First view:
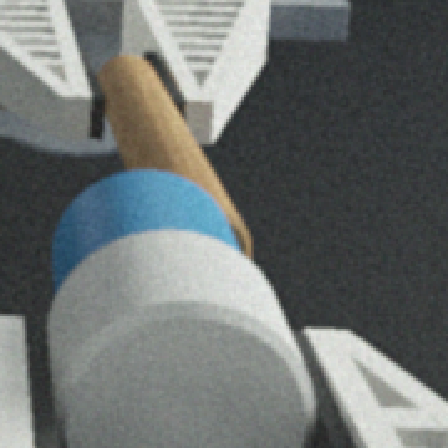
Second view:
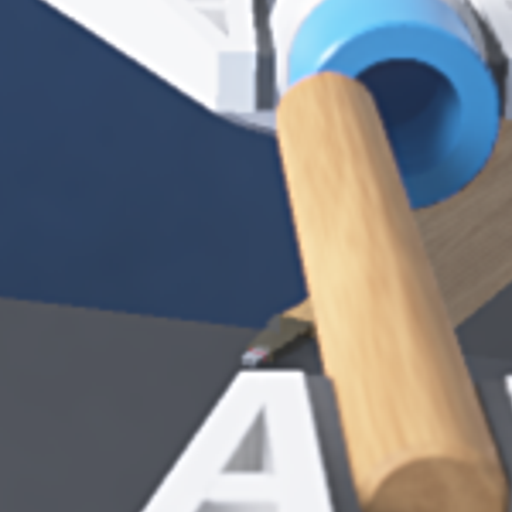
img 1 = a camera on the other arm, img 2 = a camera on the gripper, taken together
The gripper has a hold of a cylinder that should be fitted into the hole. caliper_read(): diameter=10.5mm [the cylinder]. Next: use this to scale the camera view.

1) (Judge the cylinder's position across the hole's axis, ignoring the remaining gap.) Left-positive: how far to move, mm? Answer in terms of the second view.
-7.4 mm

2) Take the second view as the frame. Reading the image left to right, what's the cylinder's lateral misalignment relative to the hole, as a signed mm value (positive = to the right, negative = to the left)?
-7.4 mm

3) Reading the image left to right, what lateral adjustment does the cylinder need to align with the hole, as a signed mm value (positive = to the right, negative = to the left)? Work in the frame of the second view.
+7.4 mm

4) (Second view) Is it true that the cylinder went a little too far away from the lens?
No

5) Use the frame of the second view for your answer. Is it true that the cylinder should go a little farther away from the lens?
Yes

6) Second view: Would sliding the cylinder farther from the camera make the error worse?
No

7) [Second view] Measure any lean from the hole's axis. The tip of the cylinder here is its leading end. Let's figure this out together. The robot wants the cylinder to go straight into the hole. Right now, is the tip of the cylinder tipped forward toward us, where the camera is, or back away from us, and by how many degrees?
Forward toward us, 4 degrees.

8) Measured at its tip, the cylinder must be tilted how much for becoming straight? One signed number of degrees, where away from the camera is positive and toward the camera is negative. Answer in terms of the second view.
+4°
